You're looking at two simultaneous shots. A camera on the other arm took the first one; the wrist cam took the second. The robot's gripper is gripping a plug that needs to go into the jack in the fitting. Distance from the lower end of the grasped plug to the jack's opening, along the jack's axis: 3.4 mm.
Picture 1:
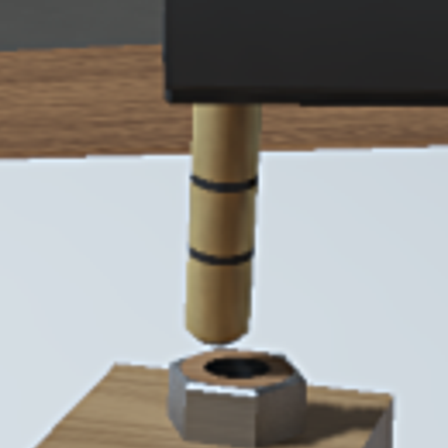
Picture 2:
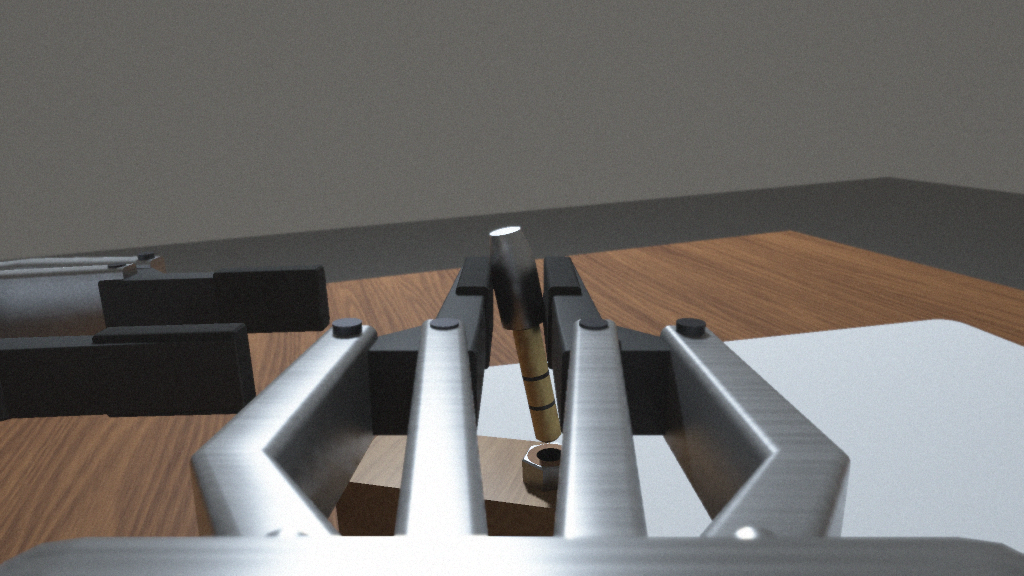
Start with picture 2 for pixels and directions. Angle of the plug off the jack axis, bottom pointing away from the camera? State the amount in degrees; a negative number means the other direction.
+1

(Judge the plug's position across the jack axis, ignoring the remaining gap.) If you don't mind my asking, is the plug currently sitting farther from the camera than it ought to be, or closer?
farther

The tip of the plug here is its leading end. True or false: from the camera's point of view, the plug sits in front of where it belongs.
False
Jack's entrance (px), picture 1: (237, 368)
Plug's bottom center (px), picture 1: (216, 335)
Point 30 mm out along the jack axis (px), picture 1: (245, 64)
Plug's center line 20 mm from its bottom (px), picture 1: (226, 144)
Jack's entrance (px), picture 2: (550, 454)
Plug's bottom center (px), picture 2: (549, 438)
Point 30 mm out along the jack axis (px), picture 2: (546, 335)
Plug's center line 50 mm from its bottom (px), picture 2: (506, 236)
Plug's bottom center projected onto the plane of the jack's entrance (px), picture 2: (549, 450)
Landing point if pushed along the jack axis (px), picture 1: (216, 368)
